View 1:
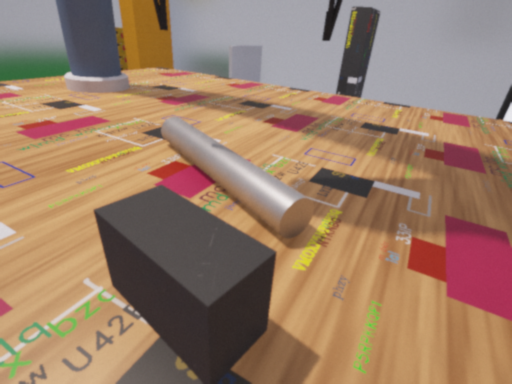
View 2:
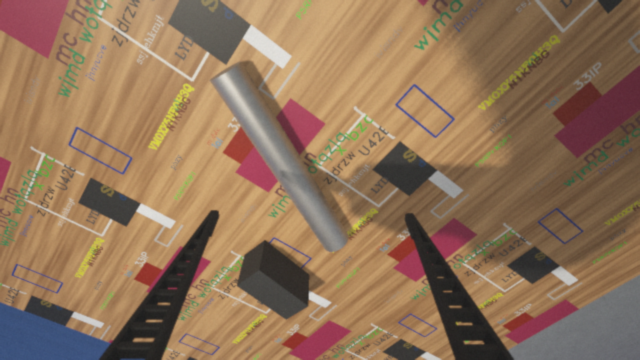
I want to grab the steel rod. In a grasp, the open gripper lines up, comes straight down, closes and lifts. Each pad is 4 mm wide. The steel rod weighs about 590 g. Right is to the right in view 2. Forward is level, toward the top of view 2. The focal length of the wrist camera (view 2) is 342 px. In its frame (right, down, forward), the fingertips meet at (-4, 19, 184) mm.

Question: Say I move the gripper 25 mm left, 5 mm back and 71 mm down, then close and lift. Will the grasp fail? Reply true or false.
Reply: true

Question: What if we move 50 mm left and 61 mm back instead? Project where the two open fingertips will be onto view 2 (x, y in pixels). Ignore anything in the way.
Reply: (153, 292) and (313, 294)

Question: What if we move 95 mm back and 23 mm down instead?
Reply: (246, 298) and (381, 299)

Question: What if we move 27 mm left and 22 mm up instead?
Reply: (150, 241) and (358, 244)

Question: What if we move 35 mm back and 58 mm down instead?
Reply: (245, 204) and (381, 206)

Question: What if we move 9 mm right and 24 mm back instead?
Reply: (242, 246) and (415, 249)

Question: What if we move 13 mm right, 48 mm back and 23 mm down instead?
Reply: (258, 250) and (407, 252)

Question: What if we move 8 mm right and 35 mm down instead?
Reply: (246, 179) and (405, 182)

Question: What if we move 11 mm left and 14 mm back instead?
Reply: (202, 233) and (381, 236)
